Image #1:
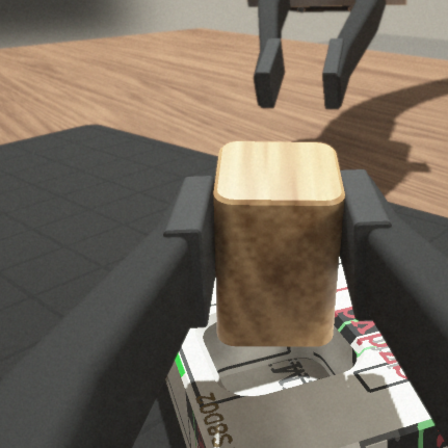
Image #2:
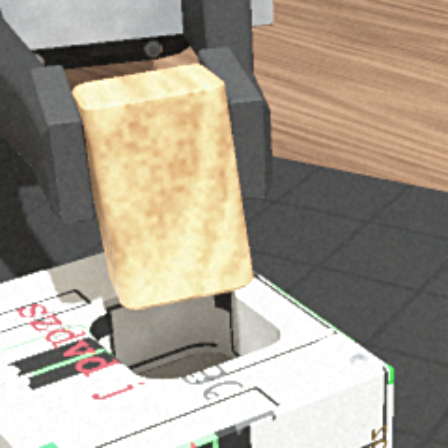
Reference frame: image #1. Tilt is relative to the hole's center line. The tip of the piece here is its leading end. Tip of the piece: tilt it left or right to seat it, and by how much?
Right by 3°
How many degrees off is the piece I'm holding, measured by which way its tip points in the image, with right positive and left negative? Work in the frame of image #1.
-3°
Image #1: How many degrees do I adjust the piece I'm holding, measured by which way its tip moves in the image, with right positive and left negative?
3°
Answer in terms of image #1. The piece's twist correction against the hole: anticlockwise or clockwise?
The twist correction is anticlockwise.
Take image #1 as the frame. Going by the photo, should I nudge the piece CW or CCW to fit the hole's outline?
Nudge it 19° CCW.
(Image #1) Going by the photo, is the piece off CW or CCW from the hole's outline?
It's off 19° CW.
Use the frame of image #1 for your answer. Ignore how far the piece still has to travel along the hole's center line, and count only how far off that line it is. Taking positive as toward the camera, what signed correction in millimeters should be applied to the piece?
-1 mm
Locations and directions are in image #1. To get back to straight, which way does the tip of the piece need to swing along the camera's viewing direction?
Toward the camera
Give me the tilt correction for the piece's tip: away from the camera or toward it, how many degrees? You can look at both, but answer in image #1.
Toward the camera, 11°
